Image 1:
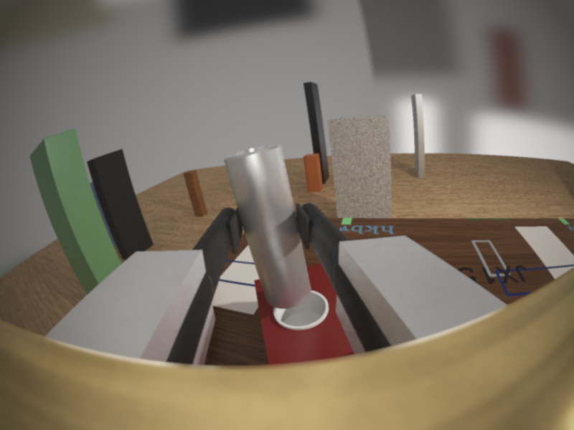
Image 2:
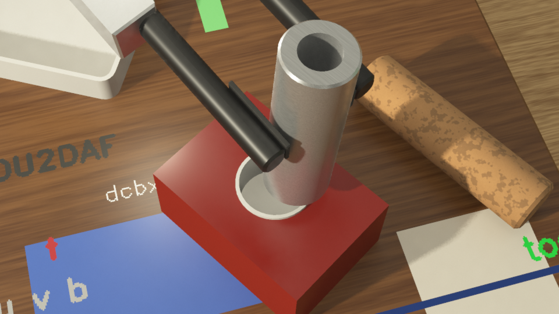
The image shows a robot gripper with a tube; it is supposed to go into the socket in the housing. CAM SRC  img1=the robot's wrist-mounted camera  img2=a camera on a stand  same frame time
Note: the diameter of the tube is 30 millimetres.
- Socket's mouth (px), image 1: (300, 307)
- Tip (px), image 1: (288, 292)
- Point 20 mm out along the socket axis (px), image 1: (296, 284)
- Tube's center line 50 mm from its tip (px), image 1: (270, 225)
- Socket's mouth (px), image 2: (275, 182)
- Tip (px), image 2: (296, 175)
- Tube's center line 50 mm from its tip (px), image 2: (307, 116)
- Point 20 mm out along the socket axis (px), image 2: (275, 161)
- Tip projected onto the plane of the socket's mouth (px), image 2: (295, 184)
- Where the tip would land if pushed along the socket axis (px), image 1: (290, 302)
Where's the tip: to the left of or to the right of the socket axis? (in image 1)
Left
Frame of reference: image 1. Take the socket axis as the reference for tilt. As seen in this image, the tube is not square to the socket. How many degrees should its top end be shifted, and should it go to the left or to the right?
3 degrees, to the right
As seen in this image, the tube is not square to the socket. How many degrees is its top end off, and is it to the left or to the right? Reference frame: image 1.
3 degrees, to the left
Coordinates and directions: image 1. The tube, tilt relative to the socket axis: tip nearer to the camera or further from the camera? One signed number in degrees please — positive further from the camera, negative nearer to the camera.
-1
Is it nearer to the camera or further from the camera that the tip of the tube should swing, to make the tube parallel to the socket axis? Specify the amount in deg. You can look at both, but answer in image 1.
Further, 1°
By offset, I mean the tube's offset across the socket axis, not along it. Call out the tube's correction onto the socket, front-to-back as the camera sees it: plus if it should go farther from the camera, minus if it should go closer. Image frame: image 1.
-6.9 mm
